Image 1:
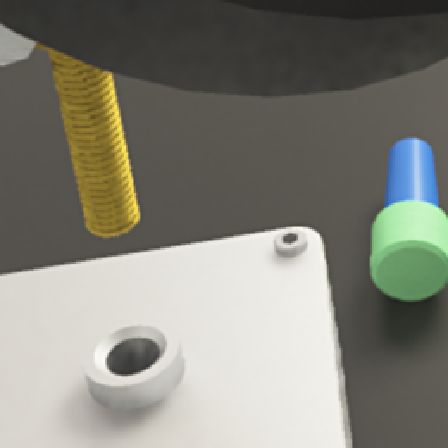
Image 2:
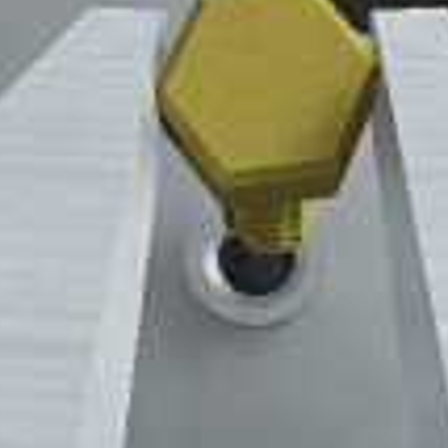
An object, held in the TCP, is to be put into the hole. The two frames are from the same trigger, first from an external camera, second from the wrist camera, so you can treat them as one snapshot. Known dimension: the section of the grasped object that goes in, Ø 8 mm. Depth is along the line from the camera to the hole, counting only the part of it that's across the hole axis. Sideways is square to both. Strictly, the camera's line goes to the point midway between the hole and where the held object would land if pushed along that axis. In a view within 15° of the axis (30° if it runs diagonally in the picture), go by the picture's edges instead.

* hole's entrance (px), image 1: [130, 350]
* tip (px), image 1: [113, 221]
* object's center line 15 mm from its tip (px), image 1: [96, 141]
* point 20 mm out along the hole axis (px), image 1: [105, 256]
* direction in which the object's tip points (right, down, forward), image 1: [0.02, 0.85, 0.52]
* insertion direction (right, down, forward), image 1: [0.05, 0.84, 0.54]
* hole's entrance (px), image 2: [255, 256]
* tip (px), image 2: [267, 215]
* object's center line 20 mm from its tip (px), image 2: [267, 164]
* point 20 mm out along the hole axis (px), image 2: [245, 224]
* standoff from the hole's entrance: 25.9 mm
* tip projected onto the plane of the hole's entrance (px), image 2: [277, 259]
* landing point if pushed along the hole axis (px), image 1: [145, 344]
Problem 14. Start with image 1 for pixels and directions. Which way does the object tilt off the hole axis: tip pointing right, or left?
left
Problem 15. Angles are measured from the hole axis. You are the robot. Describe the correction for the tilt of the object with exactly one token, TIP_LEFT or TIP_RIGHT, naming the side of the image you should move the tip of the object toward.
TIP_RIGHT
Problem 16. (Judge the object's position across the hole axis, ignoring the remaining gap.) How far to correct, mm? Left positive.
2.4 mm
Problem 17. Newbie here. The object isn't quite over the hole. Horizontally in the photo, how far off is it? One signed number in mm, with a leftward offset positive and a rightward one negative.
-2.4 mm
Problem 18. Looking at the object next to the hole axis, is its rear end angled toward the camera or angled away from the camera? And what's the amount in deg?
0.8° away
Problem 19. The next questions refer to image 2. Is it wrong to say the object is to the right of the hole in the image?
No
